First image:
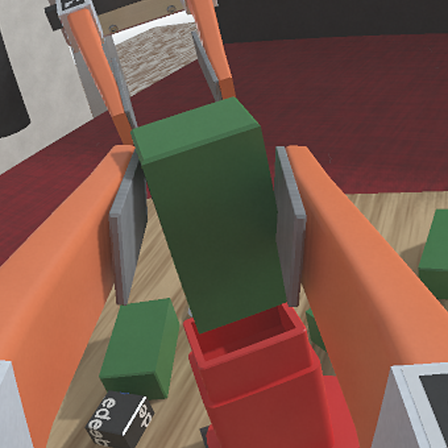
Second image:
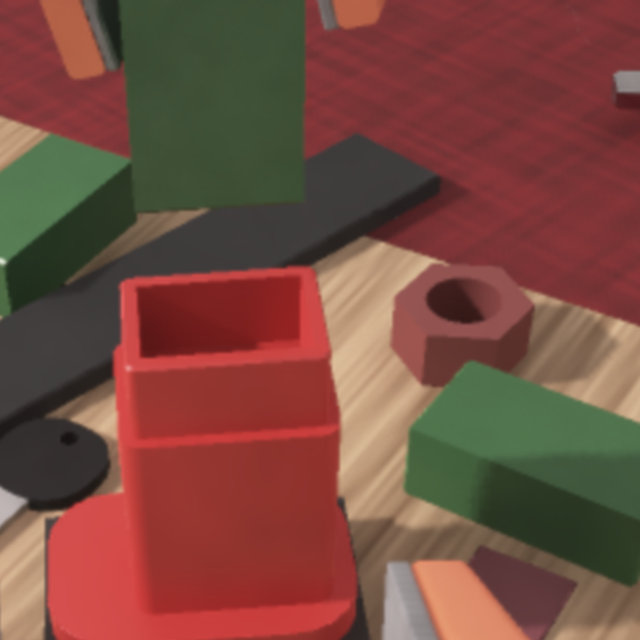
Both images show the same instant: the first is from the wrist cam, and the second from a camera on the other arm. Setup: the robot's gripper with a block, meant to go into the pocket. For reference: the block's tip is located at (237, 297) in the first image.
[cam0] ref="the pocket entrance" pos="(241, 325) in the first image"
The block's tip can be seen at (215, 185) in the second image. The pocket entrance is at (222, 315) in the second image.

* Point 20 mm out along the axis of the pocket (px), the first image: (225, 269)
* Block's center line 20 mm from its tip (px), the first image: (221, 236)
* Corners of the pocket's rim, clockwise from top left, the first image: (190, 322), (274, 292), (296, 328), (205, 361)
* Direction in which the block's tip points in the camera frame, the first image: [0.22, 0.84, 0.50]
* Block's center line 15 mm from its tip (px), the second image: (212, 86)
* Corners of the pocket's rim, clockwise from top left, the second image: (135, 286), (301, 274), (314, 346), (140, 358)
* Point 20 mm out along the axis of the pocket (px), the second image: (219, 201)
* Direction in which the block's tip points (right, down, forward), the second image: [0.05, 0.74, 0.67]
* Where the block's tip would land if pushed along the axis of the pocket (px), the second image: (218, 279)
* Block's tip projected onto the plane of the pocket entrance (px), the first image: (251, 345)
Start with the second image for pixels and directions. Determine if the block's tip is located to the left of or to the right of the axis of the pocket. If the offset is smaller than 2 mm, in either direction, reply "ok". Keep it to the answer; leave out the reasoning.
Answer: ok
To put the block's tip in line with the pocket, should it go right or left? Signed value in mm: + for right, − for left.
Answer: 1
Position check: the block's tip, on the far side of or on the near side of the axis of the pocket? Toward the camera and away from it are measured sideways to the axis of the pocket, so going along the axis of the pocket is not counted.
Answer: Far side
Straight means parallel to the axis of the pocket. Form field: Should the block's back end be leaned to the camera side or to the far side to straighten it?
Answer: The back end should be leaned 6° to the camera side.
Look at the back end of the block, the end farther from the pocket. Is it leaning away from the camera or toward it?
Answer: Away
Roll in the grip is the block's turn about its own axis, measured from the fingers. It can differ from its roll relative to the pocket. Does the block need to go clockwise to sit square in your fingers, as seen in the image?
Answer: Yes
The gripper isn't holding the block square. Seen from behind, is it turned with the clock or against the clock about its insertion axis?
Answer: It's turned against the clock.
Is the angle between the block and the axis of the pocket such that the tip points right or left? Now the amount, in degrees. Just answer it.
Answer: 0 deg
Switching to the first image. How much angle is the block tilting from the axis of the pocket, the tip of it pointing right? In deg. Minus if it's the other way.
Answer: -1
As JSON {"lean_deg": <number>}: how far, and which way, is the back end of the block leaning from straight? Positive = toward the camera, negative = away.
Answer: {"lean_deg": 6}
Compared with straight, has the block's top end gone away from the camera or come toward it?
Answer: Toward
